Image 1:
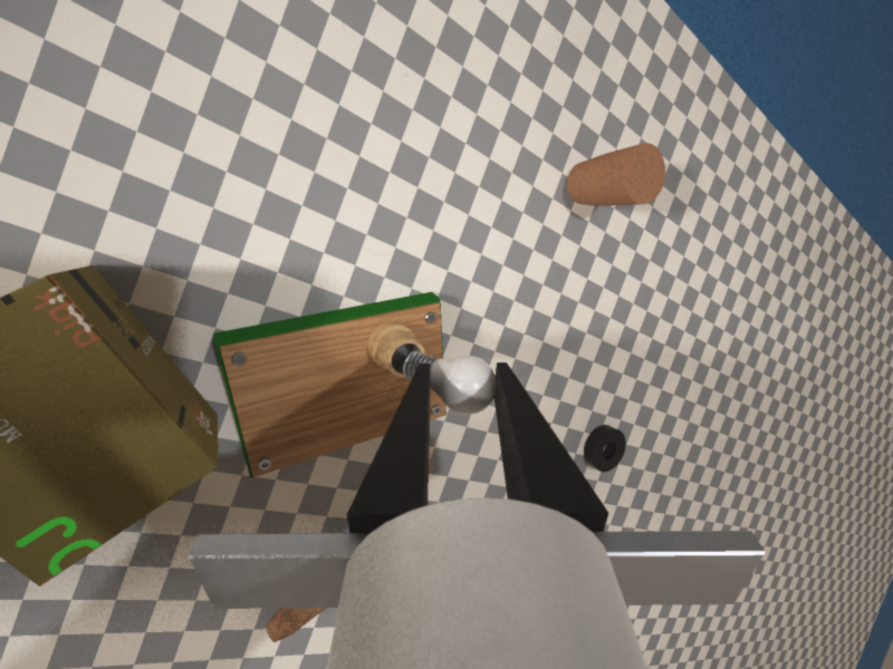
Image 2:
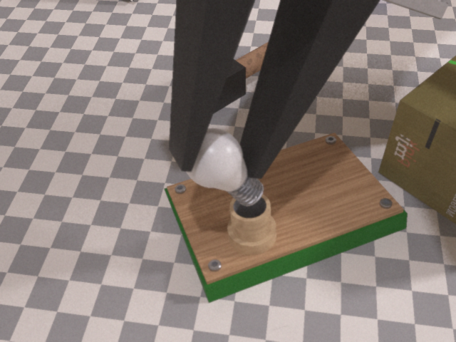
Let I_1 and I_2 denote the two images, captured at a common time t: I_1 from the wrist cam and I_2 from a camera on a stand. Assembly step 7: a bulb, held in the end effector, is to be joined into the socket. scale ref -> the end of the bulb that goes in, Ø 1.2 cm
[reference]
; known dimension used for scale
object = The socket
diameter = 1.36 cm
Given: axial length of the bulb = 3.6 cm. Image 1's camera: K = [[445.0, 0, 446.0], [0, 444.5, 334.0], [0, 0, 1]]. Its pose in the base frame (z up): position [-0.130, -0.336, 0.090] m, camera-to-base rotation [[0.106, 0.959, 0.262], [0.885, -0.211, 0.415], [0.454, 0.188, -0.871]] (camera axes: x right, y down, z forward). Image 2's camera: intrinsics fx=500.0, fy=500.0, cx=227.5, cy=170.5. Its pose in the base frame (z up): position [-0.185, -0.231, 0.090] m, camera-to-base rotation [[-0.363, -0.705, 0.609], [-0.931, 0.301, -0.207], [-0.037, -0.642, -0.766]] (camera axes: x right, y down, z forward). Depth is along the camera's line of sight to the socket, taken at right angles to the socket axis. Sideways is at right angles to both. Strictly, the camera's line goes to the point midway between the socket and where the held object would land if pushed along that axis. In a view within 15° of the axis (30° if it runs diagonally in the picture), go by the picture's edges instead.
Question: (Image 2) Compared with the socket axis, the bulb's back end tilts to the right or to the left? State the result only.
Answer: Left
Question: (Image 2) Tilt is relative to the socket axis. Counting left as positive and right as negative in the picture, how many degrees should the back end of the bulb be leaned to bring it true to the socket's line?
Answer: -31°
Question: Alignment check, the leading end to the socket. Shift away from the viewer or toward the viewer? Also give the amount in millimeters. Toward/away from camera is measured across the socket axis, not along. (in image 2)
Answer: 0 mm
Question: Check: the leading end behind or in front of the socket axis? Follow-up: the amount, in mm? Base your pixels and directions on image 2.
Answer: 0 mm
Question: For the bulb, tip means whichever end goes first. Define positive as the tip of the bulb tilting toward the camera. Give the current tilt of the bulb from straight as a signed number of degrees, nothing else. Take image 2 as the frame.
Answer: -4
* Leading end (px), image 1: [411, 364]
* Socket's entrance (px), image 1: [406, 358]
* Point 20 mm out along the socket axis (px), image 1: [427, 377]
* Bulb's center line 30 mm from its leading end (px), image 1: [477, 388]
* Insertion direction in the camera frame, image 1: [-0.46, -0.31, 0.83]
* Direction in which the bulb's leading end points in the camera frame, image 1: [-0.85, -0.27, 0.45]
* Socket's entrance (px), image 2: [249, 205]
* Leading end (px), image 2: [251, 193]
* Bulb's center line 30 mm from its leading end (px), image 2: [205, 151]
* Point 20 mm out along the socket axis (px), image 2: [247, 169]
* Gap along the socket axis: 7 mm
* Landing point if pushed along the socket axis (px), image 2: [252, 206]
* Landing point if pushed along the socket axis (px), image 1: [404, 358]
